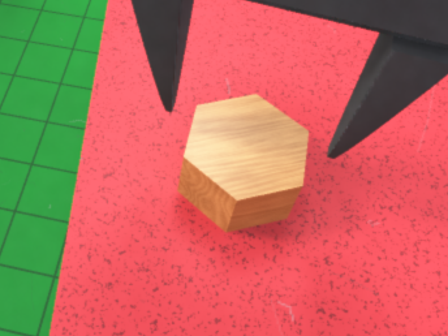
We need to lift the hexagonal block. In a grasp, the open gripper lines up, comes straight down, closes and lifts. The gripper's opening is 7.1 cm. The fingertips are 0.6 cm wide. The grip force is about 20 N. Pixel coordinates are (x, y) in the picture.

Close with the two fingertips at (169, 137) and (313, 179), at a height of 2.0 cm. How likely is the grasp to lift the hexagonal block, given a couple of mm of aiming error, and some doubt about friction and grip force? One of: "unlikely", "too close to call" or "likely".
likely
